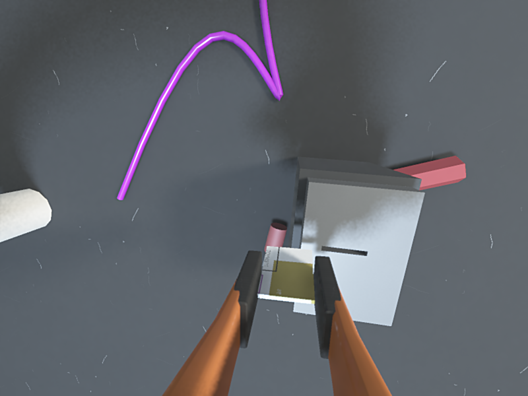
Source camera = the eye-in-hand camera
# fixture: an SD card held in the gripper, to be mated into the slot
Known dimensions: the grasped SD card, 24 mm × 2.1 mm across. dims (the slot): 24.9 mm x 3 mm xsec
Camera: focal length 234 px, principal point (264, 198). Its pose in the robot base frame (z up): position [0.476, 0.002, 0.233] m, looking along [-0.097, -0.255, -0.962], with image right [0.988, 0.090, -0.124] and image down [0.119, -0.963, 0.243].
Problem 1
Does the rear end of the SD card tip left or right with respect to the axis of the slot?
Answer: Left
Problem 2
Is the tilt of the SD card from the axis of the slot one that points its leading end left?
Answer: No
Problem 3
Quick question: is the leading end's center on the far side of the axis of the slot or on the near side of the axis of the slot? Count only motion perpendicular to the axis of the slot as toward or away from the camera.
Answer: Near side
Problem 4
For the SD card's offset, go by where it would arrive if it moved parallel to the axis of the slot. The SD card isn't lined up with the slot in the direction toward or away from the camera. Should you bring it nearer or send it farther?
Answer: Farther
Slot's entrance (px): (344, 251)
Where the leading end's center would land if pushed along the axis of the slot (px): (289, 243)
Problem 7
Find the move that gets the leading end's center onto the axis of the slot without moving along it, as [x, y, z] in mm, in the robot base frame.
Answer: [30.4, 0.3, 0.0]
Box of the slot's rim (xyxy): [321, 245, 368, 256]
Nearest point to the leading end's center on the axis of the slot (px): (346, 256)
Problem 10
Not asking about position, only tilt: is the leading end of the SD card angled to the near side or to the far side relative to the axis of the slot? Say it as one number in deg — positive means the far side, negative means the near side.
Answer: -13
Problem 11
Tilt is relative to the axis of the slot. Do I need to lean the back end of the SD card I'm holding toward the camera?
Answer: Yes.
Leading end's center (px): (289, 249)
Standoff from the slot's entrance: 7 mm
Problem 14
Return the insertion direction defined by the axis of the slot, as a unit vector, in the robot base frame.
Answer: [0.00, 0.00, -1.00]
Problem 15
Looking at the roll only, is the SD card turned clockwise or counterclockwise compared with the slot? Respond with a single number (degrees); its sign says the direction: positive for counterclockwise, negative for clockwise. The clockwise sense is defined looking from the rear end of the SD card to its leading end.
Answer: 3
